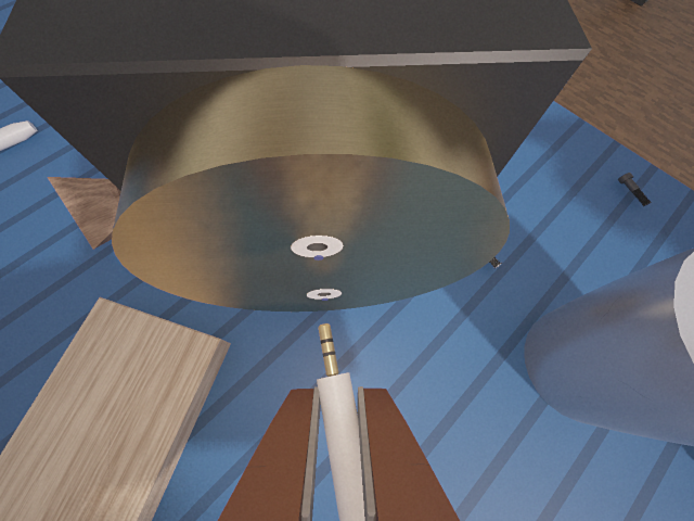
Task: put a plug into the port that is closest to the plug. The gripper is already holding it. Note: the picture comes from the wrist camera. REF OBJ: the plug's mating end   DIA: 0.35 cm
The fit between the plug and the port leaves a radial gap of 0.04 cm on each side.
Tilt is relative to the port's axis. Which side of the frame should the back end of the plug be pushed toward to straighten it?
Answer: Left
